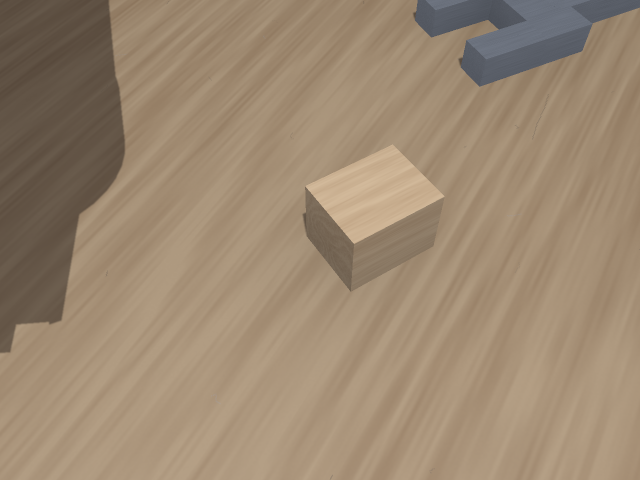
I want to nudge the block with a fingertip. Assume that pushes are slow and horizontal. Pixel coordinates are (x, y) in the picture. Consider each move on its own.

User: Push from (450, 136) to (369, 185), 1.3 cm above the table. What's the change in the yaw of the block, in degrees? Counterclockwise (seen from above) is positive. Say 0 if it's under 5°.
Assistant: 24

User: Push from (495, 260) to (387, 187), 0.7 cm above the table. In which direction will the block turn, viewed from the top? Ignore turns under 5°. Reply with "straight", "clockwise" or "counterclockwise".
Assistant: counterclockwise

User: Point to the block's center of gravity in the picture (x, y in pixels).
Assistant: (371, 217)
